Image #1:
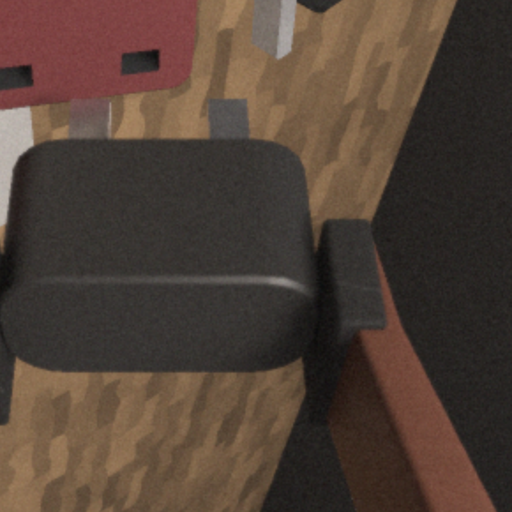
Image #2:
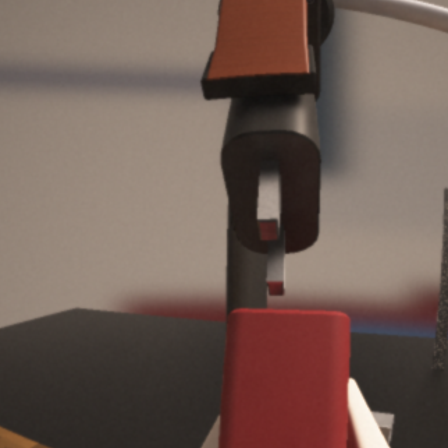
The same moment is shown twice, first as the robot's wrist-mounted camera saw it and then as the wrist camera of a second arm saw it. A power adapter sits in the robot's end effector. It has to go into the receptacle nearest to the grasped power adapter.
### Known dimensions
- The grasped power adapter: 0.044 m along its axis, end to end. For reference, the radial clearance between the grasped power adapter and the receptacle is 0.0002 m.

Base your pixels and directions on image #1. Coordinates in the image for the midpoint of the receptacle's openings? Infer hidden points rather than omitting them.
[77, 70]
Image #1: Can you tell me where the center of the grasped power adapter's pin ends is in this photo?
[158, 106]
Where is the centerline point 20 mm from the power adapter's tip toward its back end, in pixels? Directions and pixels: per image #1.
[158, 198]
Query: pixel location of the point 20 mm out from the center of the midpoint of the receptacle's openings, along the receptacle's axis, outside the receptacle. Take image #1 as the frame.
[102, 146]
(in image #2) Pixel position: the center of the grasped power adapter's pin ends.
[272, 263]
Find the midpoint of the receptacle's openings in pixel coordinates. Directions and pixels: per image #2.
[273, 330]
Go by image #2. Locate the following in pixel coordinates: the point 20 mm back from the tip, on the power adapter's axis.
[274, 198]
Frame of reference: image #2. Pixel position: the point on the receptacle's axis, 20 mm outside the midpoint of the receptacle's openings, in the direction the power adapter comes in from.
[278, 252]
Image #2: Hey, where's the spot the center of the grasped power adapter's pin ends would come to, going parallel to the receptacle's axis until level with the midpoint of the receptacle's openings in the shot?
[268, 319]
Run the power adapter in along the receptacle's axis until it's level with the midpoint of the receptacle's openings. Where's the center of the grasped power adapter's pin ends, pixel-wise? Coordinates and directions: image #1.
[140, 60]
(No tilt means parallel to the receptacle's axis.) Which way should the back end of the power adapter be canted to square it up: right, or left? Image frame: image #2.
It should be canted right.
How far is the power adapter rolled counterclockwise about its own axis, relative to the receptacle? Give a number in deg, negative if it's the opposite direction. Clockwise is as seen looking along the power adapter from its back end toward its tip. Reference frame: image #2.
3
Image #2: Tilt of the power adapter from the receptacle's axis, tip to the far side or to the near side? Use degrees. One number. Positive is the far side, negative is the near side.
-15
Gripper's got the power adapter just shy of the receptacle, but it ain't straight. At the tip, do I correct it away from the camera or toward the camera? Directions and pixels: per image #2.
Away
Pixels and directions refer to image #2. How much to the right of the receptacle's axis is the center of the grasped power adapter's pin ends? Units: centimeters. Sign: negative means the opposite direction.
-0.13
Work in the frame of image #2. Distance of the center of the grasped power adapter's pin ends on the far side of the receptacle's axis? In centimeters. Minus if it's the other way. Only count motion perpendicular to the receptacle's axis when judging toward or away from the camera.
-1.09
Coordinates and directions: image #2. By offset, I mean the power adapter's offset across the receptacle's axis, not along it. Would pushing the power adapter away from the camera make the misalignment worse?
No
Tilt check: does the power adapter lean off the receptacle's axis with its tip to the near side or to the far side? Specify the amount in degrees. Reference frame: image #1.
0°
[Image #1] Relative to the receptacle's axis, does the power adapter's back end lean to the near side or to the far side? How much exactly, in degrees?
0°
